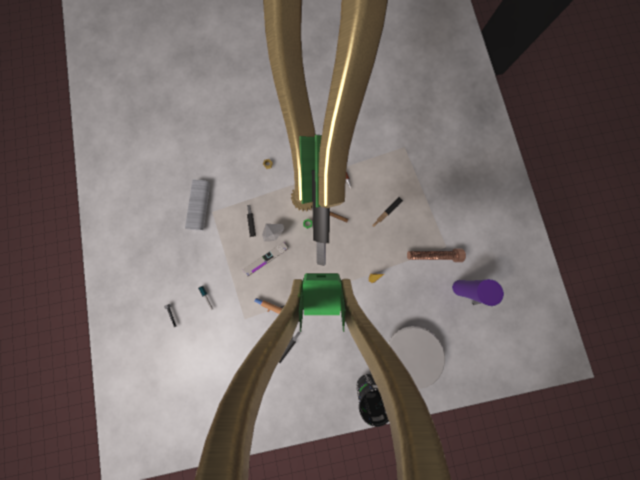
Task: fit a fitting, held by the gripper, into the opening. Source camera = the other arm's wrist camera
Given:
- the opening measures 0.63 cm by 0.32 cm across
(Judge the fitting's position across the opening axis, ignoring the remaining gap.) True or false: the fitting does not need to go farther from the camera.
False

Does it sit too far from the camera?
No.
